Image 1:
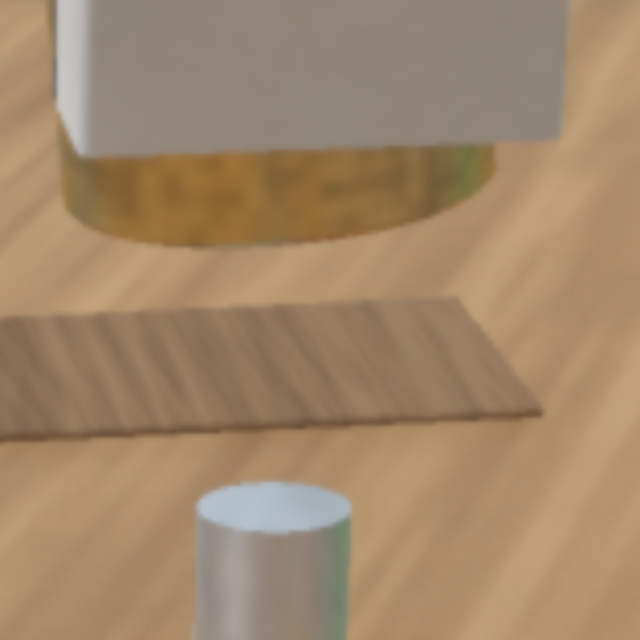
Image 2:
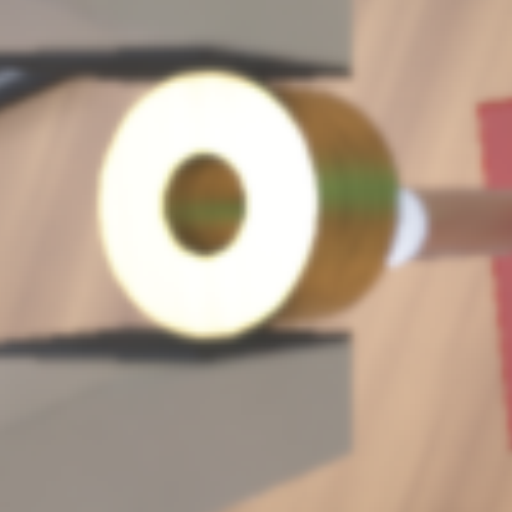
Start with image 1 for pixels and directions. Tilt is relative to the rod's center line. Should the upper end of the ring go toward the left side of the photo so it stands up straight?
No
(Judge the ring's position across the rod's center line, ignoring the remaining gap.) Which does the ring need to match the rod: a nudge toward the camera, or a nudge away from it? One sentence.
It needs a nudge toward the camera.
